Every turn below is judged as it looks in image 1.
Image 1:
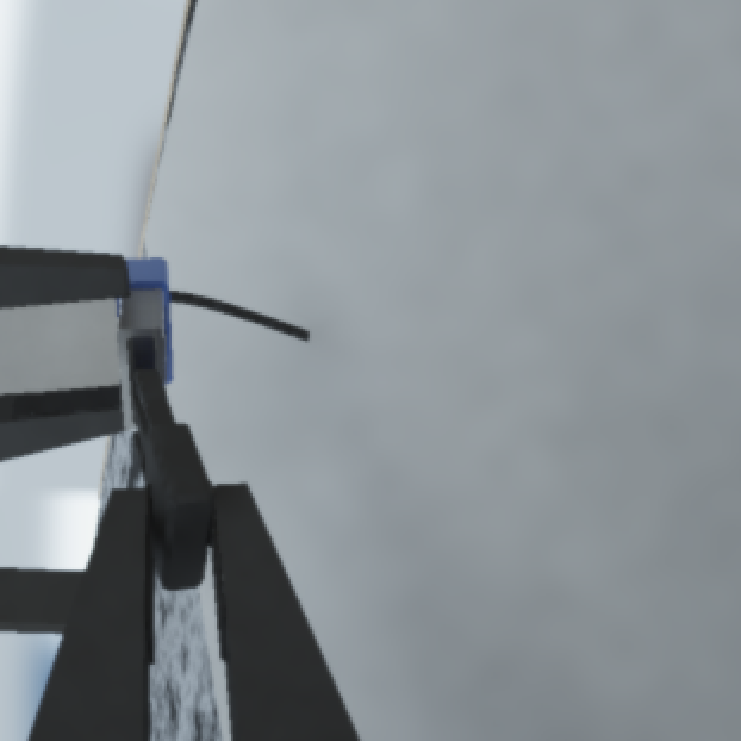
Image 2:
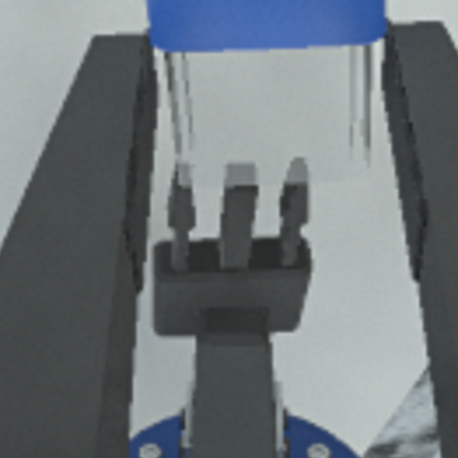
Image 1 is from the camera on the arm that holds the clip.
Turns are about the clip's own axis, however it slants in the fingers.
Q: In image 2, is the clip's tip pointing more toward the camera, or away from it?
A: Toward
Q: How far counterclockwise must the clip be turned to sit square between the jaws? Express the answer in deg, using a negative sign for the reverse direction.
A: 6
